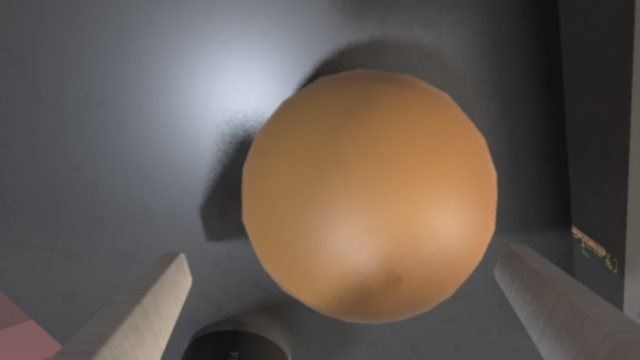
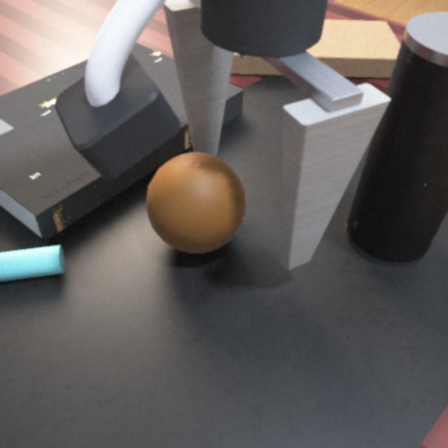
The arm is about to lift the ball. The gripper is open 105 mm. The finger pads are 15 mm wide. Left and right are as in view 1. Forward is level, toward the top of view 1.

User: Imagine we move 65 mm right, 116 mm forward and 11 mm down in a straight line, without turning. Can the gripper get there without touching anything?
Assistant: No.
